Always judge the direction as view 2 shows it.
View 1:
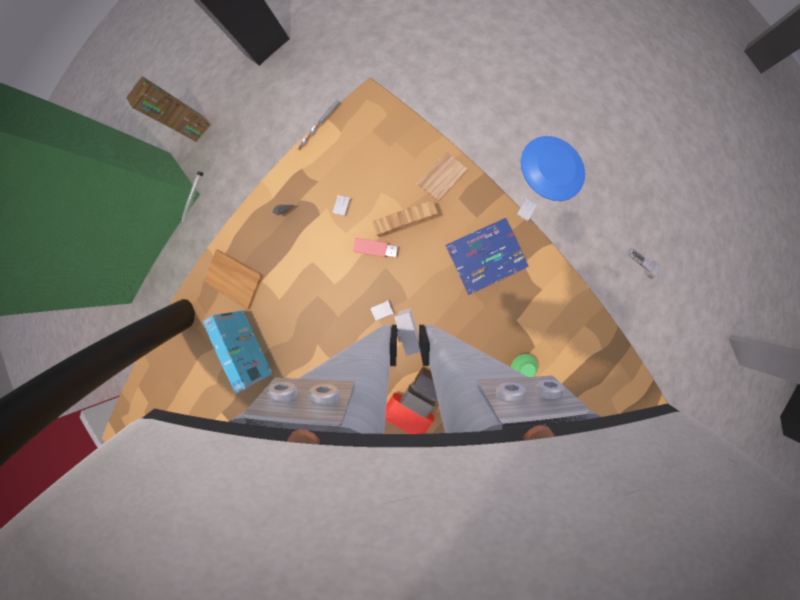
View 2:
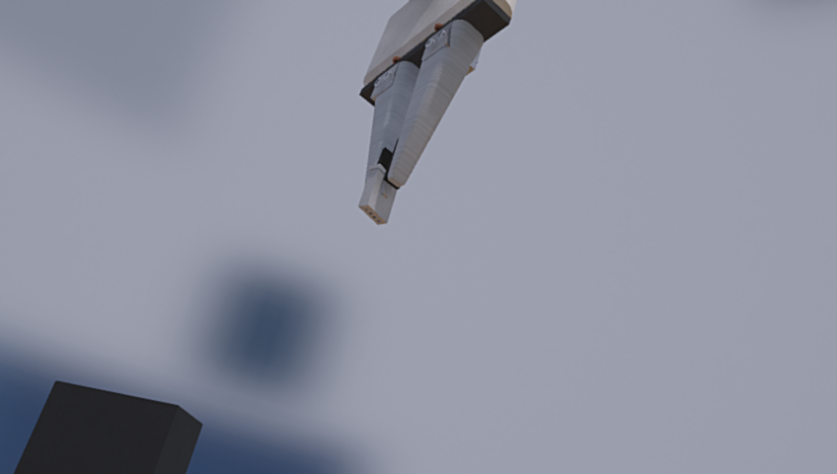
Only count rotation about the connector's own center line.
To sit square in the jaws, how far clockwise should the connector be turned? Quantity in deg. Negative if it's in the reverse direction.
-17
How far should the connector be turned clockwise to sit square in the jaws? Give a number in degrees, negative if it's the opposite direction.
-17
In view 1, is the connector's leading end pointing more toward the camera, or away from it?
away
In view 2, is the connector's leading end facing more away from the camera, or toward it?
toward
